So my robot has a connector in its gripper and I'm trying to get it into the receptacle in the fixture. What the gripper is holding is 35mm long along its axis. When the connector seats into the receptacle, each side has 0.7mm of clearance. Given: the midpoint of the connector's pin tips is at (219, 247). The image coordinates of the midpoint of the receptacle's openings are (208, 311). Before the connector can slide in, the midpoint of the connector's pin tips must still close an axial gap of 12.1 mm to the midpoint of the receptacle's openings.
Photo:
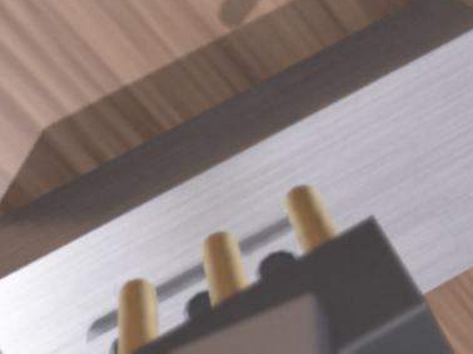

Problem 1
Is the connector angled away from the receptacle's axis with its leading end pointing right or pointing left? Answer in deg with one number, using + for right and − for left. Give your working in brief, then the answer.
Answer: Leading end at (219, 247)
10 mm back along its center line: (230, 293)
If it were straight, that would be at (233, 290)
The difference has a component of 3.3 px left
At about 8.76 px/mm, that's 3.3 / 8.76 = 0.4 mm
Its tail end leans asin(0.4 / 10) = 2° that way, so its leading end points right
Answer: +2
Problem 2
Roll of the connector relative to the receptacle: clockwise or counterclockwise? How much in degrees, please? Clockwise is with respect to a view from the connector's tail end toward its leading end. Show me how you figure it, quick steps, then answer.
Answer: Across its leading end, its midline runs from (122, 303) to (316, 193)
Matched to the receptacle, that would run from (119, 299) to (319, 197)
So it's rolled about 3° counterclockwise
Answer: 3° counterclockwise
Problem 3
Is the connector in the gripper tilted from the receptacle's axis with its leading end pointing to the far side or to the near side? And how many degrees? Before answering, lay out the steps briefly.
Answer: Leading end at (219, 247)
10 mm back along its center line: (230, 293)
If it were straight, that would be at (233, 290)
The difference has a component of 2.3 px to the far side
At about 7.5 px/mm, that's 2.3 / 7.5 = 0.3 mm
Its tail end leans asin(0.3 / 10) = 2° that way, so its leading end points to the near side
Answer: 2° to the near side
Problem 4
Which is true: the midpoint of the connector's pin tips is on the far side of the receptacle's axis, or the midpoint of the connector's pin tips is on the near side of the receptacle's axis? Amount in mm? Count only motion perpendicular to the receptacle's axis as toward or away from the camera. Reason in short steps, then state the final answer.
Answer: Leading end at (219, 247), receptacle at (208, 311)
Gap along the axis ≈ 12.1 mm
Pushed straight in, it lands at (206, 205)
Its miss has a component of 101.8 px to the near side
Scale that way ≈ 6.09 px/mm
Offset = 101.8 / 6.09 = 16.7 mm
Answer: 16.7 mm to the near side
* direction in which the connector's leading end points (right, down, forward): [-0.20, -0.30, 0.94]
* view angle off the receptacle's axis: 34°
